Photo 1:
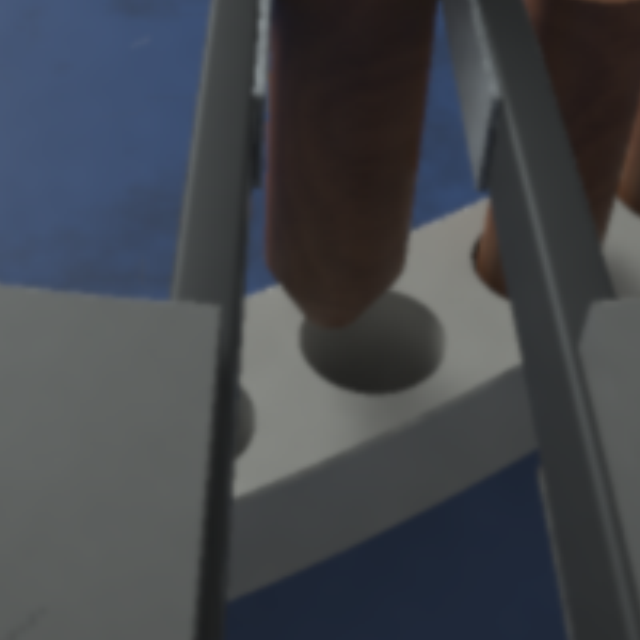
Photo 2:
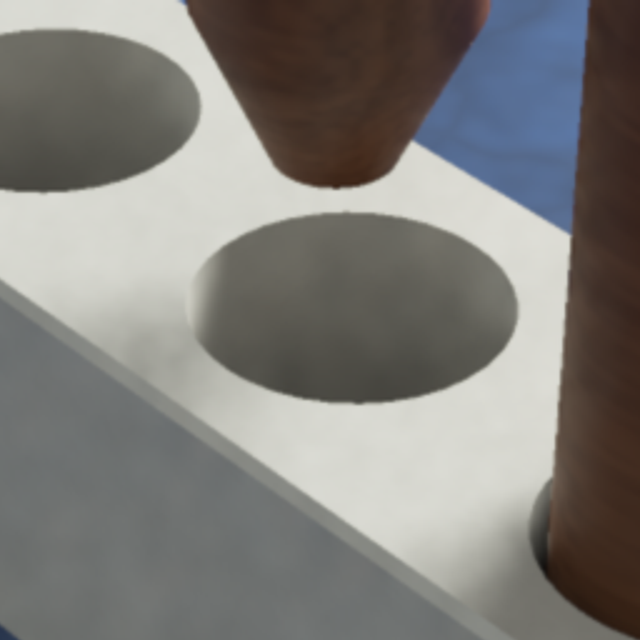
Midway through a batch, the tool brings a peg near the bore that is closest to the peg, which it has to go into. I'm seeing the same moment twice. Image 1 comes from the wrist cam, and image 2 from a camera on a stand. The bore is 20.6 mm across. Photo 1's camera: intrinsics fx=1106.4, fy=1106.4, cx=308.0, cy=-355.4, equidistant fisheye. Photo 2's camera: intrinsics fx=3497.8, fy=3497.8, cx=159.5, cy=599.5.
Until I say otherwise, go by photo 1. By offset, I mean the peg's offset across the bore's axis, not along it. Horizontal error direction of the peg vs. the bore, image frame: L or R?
L

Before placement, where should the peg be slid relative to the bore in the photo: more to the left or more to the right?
It should be slid more to the right.

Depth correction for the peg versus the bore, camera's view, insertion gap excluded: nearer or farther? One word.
farther

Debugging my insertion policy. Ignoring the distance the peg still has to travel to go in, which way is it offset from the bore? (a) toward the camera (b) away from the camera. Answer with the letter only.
a

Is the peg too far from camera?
No
